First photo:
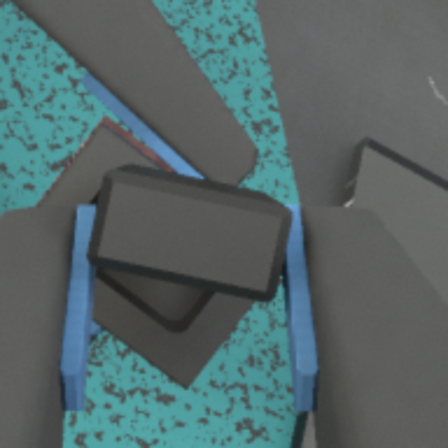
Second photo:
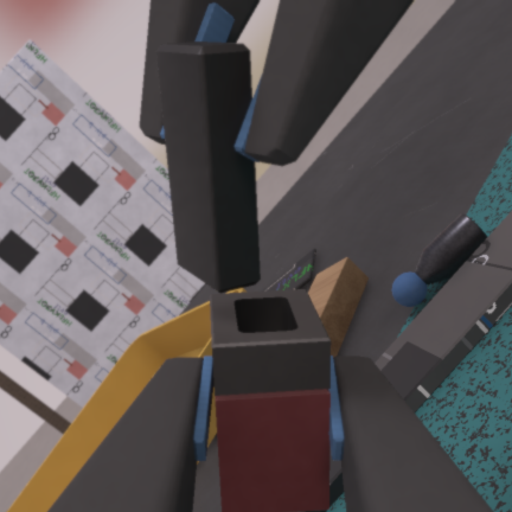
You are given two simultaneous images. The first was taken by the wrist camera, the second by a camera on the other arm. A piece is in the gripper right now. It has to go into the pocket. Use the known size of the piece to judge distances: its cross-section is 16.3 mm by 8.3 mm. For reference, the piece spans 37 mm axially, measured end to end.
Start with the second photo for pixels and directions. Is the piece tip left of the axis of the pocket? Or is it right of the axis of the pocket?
left

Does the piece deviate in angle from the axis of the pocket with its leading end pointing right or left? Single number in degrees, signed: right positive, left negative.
0.9

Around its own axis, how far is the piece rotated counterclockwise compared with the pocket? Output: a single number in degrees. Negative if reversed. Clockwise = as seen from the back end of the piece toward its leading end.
25.3

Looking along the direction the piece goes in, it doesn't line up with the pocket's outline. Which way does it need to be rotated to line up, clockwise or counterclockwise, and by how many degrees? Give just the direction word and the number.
clockwise 25.3

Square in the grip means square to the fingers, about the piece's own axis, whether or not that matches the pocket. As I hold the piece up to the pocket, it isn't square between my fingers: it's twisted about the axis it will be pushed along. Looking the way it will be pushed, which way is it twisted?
Clockwise

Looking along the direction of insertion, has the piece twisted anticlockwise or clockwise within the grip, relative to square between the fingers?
clockwise

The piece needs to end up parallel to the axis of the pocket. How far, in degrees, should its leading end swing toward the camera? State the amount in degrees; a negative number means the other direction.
4.1

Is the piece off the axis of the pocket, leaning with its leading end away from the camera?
yes

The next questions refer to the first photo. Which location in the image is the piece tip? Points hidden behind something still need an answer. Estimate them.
(189, 214)

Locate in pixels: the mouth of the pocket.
(144, 259)

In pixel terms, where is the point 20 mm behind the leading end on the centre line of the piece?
(189, 224)

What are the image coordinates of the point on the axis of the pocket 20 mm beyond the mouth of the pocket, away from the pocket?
(146, 287)

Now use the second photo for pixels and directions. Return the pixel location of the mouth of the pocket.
(264, 313)

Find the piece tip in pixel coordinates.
(217, 276)

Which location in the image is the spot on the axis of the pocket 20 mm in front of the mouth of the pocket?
(261, 198)

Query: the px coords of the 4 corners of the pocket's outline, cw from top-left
(233, 299), (286, 296), (299, 330), (238, 333)

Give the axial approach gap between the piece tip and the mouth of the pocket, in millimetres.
7.1 mm

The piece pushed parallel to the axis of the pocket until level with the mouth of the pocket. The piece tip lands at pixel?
(220, 315)

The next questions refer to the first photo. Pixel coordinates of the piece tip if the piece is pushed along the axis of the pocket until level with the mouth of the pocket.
(186, 207)
